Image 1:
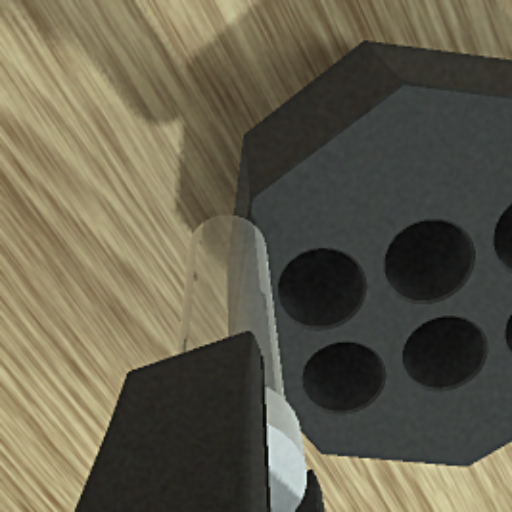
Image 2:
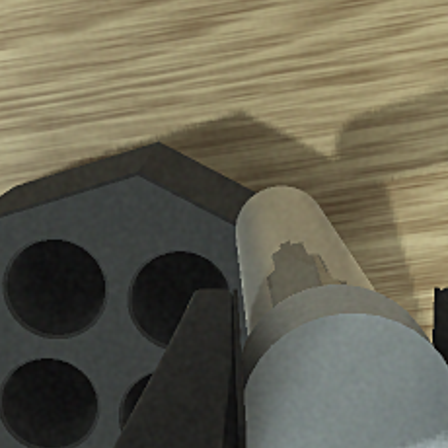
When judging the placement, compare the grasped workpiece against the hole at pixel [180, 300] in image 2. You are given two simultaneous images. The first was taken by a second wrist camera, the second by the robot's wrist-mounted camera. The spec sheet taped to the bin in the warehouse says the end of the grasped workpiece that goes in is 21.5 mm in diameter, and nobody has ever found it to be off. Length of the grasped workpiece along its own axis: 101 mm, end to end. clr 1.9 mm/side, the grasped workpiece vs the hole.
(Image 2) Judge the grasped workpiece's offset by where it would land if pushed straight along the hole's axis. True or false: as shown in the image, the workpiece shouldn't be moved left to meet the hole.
False

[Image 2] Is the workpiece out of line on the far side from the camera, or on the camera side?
On the camera side, 19.5 mm.
